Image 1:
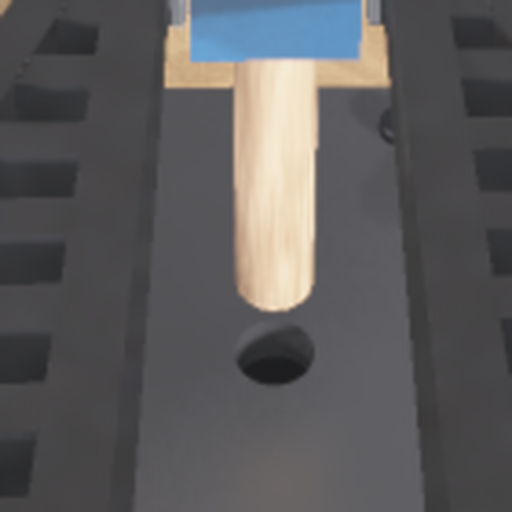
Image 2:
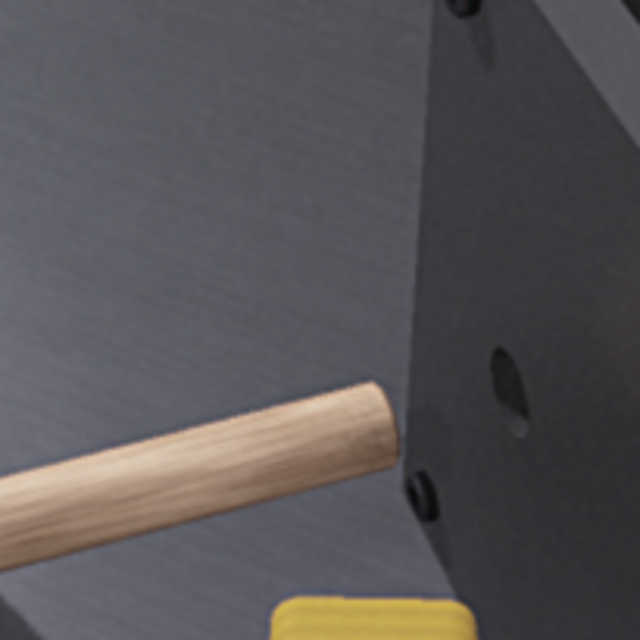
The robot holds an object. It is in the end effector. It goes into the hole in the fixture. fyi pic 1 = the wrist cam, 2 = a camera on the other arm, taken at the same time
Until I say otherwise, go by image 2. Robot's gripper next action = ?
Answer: It's lined up and straight, so slide it straight in.
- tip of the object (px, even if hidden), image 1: x=274, y=282
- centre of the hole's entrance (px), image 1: x=274, y=352
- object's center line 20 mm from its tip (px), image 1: x=275, y=114
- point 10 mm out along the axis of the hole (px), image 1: x=274, y=277
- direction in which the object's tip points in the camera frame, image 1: [-0.04, 0.75, 0.66]
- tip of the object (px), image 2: x=387, y=424
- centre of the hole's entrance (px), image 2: x=509, y=392
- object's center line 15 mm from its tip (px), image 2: x=183, y=477
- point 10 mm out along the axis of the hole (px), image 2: x=378, y=426
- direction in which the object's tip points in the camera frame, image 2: [0.95, -0.23, 0.21]
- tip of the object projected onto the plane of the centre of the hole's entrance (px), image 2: x=509, y=391
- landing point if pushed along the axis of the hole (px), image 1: x=274, y=352
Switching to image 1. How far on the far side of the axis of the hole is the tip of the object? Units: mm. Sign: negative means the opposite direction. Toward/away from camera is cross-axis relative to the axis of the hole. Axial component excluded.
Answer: 0.0
